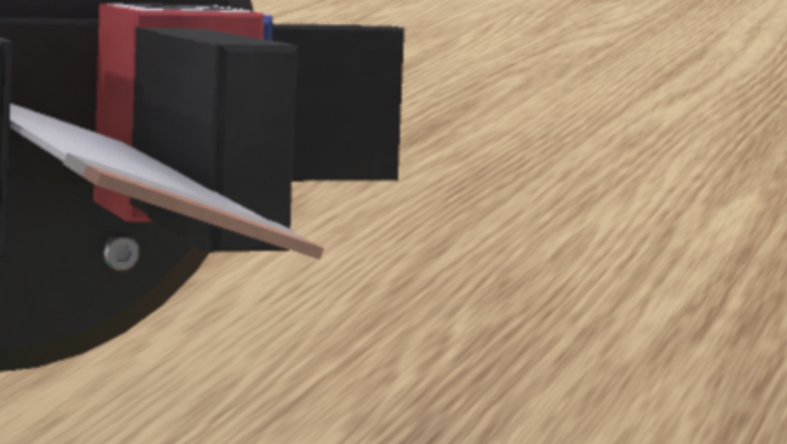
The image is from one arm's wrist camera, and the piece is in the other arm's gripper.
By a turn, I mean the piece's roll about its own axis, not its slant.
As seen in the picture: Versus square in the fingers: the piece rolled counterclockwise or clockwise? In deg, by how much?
clockwise, 18°

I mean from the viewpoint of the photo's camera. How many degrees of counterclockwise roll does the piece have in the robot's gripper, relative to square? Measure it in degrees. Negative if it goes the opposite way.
-18

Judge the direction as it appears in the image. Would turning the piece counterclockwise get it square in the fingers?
yes

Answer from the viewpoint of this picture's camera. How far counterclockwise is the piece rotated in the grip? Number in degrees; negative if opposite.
-18
